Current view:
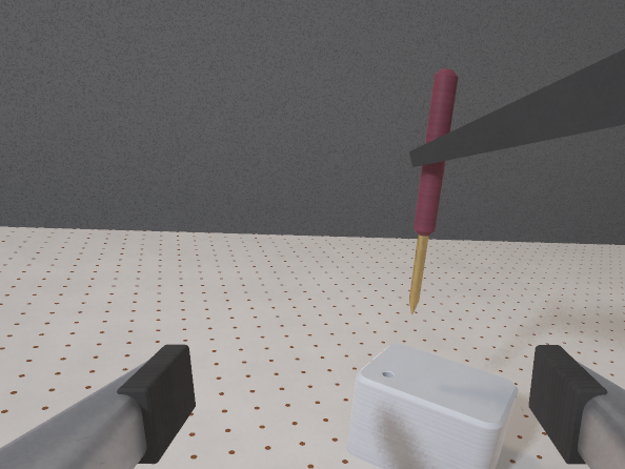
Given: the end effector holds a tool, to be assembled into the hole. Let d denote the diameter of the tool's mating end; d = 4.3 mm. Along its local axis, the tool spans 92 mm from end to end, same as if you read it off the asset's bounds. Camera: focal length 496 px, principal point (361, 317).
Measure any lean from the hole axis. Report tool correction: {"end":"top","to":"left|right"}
{"end":"top","to":"right"}
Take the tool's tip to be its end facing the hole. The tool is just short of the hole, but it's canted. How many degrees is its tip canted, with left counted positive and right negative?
-2°
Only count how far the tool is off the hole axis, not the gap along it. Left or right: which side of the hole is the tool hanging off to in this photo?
right
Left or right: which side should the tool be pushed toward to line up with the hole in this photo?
left
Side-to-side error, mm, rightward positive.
5.8 mm
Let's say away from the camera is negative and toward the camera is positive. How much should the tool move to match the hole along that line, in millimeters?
-4.4 mm
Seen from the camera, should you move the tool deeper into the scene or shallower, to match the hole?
Deeper
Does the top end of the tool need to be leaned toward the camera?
Yes
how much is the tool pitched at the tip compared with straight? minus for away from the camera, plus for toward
+2°
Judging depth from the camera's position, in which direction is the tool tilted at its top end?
Away from the camera's position
